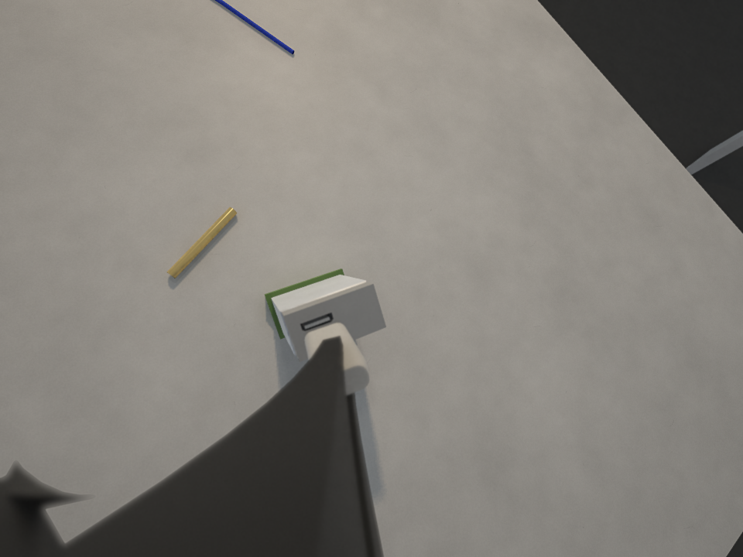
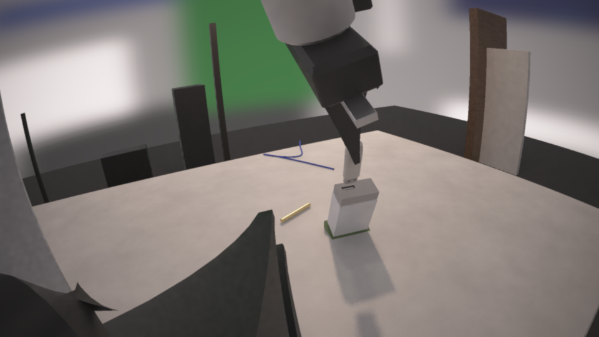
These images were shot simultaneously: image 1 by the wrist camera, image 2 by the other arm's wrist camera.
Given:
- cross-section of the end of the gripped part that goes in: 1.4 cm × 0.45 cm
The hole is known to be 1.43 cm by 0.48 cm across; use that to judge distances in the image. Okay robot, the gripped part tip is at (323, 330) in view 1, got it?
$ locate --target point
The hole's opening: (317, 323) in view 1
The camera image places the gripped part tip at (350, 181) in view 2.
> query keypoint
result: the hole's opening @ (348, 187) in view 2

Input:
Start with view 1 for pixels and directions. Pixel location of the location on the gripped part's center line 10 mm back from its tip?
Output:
(326, 337)
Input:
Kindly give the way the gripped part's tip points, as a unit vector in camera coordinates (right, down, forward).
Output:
[-0.24, -0.16, 0.96]
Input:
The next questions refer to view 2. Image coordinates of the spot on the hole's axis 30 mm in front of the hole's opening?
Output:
(353, 165)
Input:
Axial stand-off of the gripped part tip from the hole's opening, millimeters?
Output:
10 mm
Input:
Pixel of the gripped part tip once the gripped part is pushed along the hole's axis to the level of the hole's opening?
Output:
(349, 188)
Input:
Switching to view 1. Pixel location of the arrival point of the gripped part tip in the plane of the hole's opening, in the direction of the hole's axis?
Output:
(318, 325)
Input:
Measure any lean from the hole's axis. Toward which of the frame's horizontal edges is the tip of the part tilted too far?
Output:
Toward the top edge
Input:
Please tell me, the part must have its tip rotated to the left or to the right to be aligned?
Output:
To the left.
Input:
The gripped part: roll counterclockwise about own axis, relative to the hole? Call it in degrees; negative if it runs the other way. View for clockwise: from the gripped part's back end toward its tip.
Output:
0
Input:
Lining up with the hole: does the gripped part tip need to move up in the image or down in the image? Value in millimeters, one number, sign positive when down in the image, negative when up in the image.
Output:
-1
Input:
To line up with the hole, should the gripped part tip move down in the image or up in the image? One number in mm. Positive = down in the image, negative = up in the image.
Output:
-1
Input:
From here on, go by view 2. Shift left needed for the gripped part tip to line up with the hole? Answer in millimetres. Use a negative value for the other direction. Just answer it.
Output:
1
